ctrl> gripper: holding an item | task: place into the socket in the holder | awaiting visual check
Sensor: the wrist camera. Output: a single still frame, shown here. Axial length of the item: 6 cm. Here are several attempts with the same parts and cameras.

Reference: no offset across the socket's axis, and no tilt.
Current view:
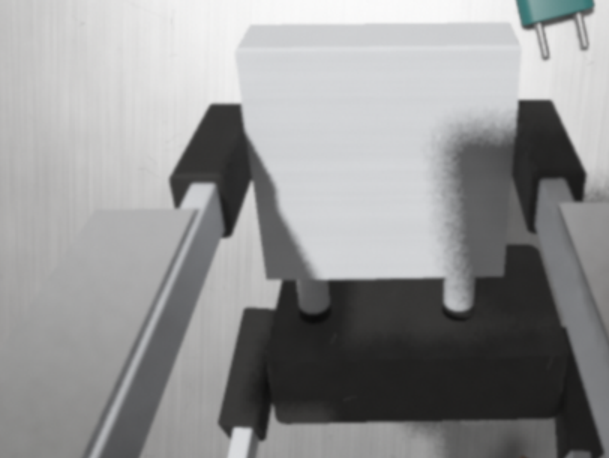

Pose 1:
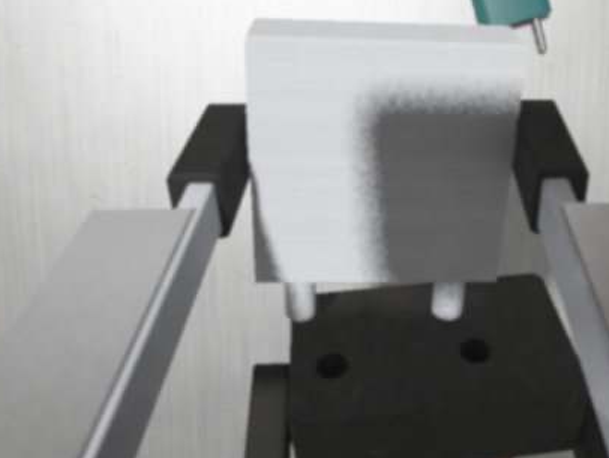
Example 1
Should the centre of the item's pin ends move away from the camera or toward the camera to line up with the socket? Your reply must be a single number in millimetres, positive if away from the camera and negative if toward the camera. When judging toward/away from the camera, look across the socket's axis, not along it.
-4

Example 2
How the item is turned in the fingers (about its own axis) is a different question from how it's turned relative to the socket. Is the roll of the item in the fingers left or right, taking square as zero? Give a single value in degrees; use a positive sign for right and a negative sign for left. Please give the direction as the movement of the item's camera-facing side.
4

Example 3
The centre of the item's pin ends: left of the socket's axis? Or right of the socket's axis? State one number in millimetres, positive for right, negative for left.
-6
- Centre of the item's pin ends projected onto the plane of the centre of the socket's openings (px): [375, 346]
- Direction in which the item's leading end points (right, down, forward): [-0.06, 0.90, 0.42]

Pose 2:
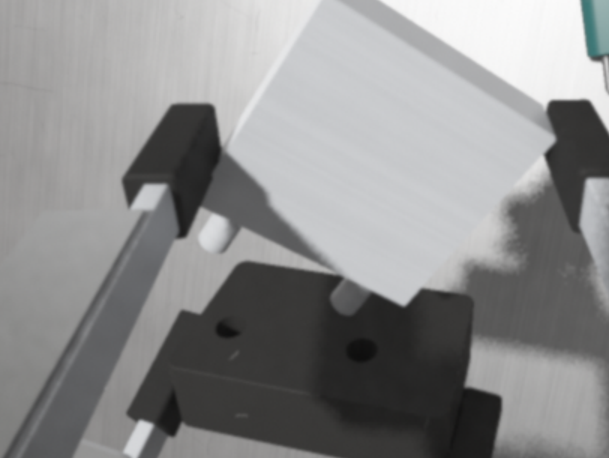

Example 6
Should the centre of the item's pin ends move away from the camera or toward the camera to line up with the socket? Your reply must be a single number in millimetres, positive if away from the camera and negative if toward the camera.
-2

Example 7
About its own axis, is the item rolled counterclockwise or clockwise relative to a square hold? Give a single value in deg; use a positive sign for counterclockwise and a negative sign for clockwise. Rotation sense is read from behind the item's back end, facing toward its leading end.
-1

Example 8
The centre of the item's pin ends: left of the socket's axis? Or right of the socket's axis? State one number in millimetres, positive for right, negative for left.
-2
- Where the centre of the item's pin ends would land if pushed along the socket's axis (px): [286, 334]
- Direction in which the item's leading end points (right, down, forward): [-0.56, 0.71, 0.43]

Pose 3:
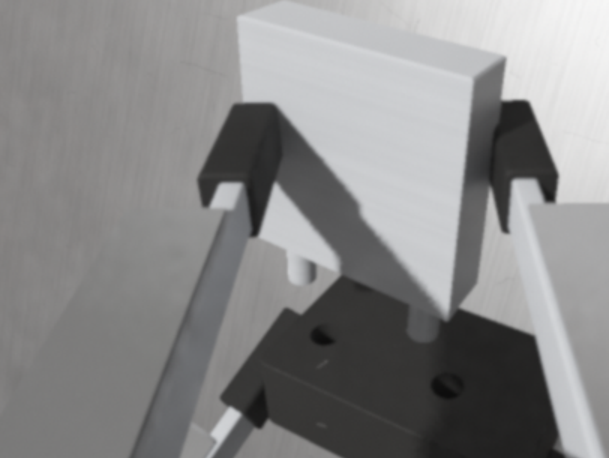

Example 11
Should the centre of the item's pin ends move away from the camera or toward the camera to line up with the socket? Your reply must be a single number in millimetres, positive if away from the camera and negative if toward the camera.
-4

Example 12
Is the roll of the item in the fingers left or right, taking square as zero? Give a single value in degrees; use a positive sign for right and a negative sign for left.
-32

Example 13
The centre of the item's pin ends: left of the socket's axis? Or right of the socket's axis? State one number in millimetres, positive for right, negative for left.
-5
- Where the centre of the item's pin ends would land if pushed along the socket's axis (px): [361, 346]
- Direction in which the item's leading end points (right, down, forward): [-0.05, 0.87, 0.49]

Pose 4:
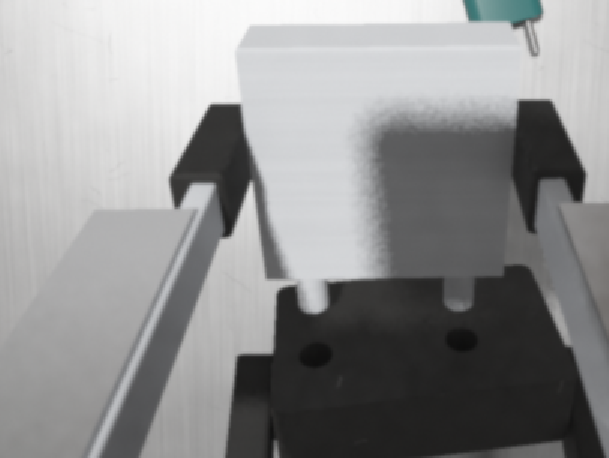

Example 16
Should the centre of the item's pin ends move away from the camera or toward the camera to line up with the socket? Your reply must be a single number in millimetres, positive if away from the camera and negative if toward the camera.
-7

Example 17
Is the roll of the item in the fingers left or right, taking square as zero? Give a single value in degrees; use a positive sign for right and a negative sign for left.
0

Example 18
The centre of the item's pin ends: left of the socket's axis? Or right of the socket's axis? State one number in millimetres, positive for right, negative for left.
0
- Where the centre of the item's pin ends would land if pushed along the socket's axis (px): [387, 325]
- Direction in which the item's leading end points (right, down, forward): [0.00, 0.87, 0.49]

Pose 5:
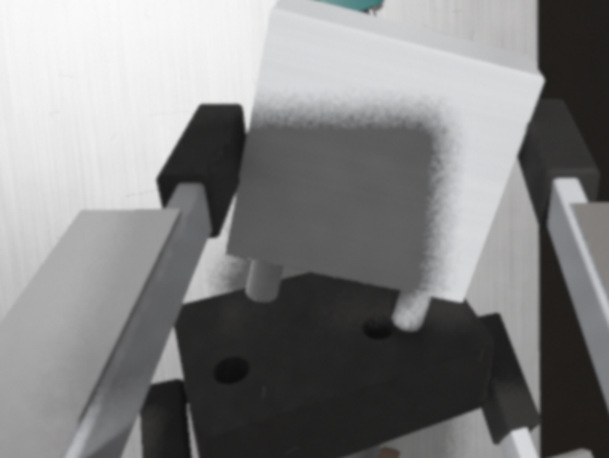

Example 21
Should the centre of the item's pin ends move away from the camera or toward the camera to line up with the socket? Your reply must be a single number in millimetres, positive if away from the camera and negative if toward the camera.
-6

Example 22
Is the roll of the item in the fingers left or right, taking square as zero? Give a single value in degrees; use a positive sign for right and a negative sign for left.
1

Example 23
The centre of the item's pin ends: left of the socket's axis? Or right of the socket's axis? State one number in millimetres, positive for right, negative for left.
6
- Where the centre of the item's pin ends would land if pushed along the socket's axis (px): [335, 325]
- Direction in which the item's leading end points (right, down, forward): [-0.26, 0.88, 0.40]

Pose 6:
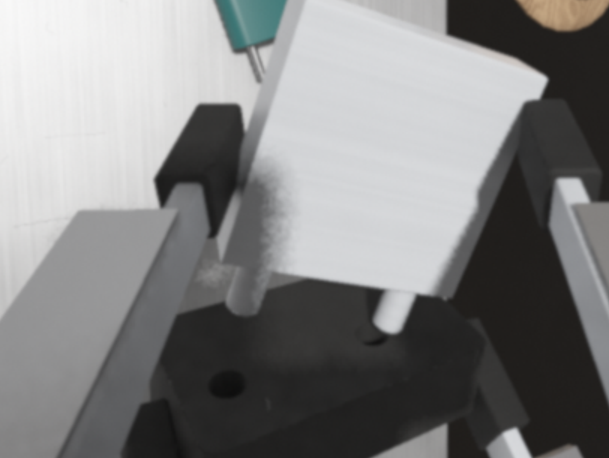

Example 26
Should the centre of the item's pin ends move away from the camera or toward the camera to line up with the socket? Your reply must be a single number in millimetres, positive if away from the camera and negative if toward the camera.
-6

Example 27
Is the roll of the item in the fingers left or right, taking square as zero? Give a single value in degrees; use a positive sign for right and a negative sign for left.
19

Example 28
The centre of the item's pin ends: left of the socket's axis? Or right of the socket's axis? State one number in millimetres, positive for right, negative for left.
2
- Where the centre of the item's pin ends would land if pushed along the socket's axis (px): [315, 336]
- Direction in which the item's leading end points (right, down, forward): [-0.35, 0.90, 0.27]

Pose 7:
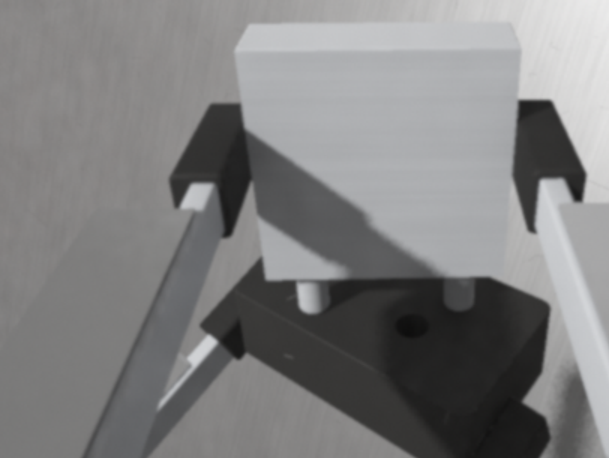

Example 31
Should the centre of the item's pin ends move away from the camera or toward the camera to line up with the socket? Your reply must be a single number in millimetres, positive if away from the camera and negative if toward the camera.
3

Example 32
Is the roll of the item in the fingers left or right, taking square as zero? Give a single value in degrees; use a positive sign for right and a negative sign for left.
0

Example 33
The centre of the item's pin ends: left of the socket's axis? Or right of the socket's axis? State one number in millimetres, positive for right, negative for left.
7
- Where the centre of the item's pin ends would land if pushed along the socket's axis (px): [386, 304]
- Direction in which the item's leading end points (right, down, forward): [0.00, 0.87, 0.49]
